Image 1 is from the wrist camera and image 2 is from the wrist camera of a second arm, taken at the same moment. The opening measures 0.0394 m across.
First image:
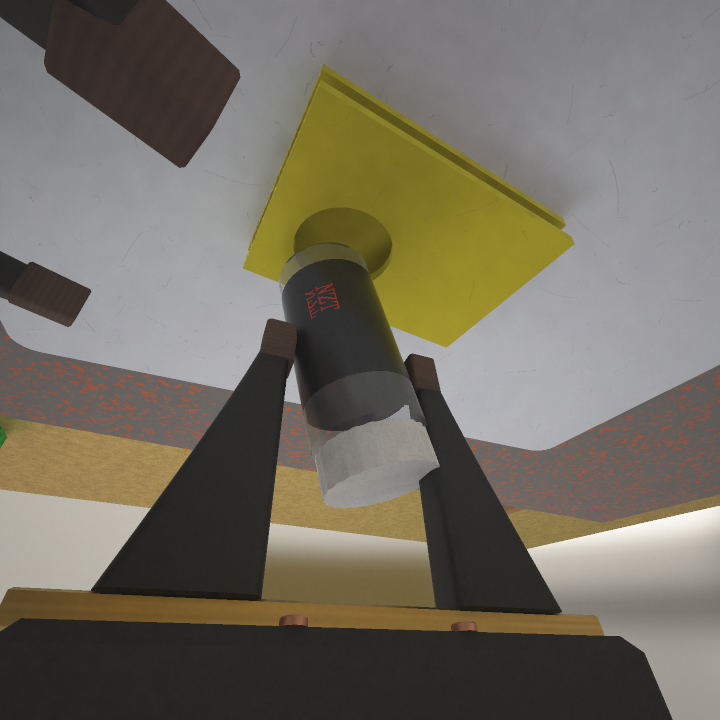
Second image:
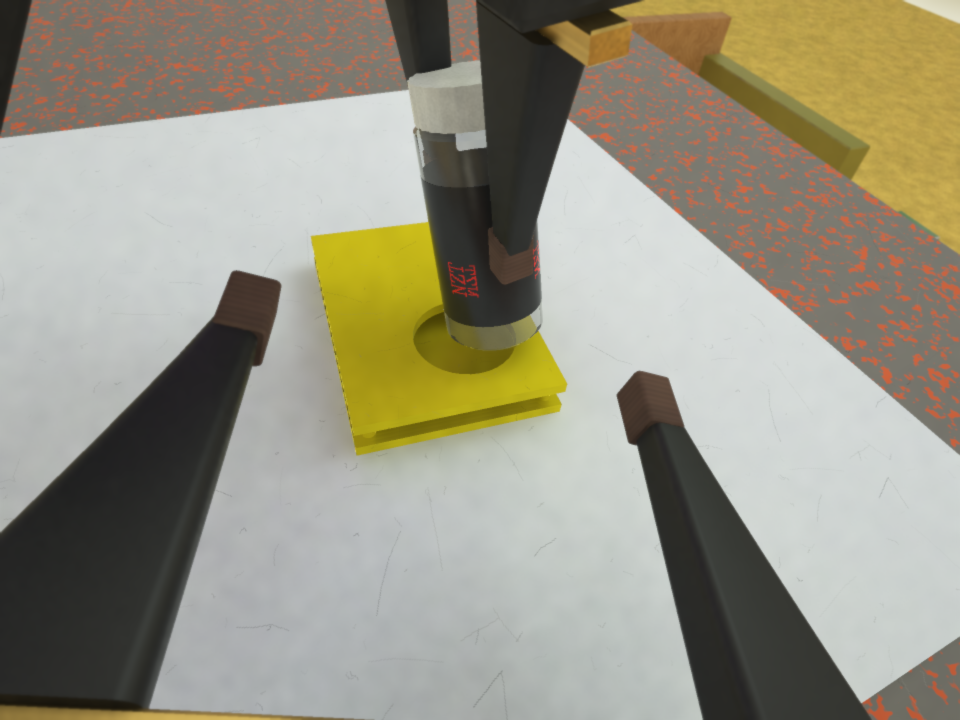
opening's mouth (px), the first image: (343, 251)
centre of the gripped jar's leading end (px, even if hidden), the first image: (322, 276)
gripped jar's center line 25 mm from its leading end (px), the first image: (335, 322)
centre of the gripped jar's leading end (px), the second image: (495, 325)
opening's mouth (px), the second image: (464, 335)
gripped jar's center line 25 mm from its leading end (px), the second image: (488, 266)
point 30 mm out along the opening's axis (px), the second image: (469, 273)
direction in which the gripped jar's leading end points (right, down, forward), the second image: [0.11, 0.80, 0.59]
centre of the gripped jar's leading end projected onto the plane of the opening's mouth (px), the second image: (493, 337)
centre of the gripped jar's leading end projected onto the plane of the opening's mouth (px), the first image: (323, 265)
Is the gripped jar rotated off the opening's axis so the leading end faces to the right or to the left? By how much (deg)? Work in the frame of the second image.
11° right
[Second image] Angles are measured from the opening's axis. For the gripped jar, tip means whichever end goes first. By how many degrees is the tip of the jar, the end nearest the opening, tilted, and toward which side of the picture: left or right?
11° to the right
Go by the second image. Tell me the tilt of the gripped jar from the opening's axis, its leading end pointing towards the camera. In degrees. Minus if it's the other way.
10
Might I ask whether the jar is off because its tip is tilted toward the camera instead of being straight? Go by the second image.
Yes
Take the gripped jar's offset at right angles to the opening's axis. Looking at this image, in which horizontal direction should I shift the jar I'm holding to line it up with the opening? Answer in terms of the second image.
To the left.
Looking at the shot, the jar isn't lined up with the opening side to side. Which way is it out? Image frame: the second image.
Right
